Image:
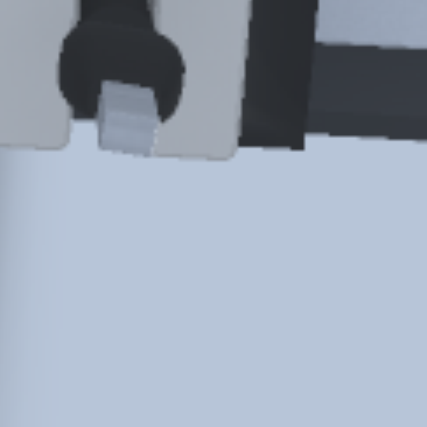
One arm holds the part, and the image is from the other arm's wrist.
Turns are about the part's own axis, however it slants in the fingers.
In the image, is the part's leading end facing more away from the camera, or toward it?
Toward
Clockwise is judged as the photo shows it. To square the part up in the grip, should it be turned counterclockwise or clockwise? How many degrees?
Counterclockwise, 6°
